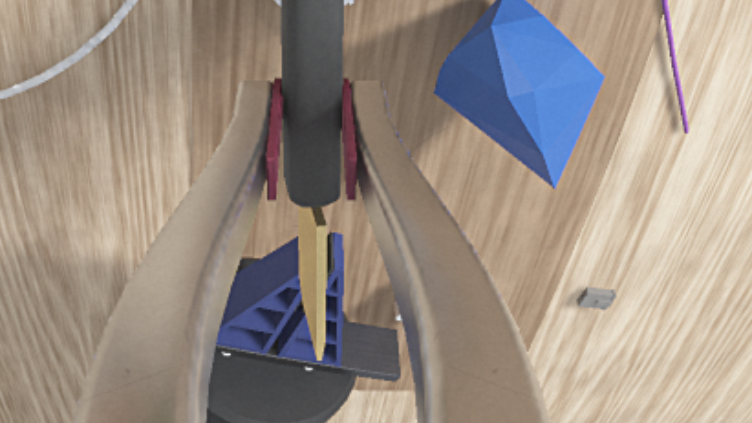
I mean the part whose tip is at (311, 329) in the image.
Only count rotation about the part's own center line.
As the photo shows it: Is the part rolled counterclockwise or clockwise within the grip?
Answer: counterclockwise

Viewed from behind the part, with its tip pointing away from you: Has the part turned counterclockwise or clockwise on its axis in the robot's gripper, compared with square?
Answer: counterclockwise
